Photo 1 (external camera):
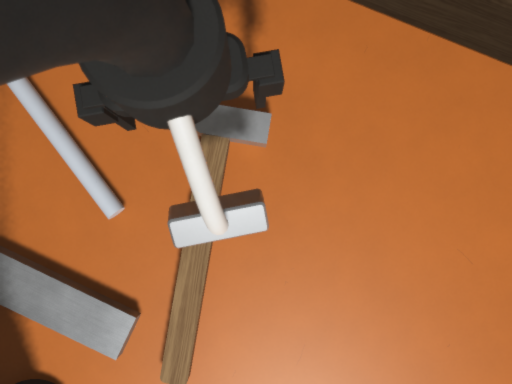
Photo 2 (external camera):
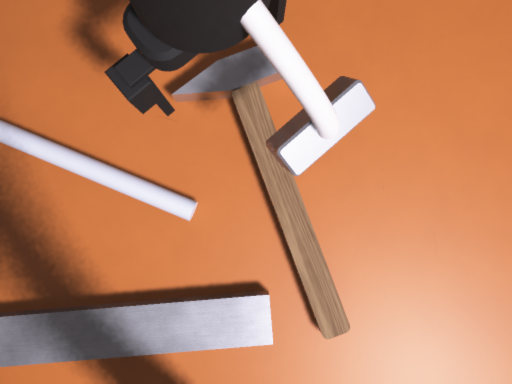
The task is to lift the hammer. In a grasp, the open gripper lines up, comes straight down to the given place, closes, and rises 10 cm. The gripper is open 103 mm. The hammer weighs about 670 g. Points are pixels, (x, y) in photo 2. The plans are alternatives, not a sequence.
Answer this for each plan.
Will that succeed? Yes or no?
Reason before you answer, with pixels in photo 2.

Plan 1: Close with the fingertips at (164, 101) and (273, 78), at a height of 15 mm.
Way in: a finger hits the hammer at (279, 66).
Answer: No

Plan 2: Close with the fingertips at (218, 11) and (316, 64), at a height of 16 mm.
Way in: clear.
The fingers overlap it by 13 mm from their tips.
They meet a corner or a slope.
That's too steep for friction to hold.
Answer: No
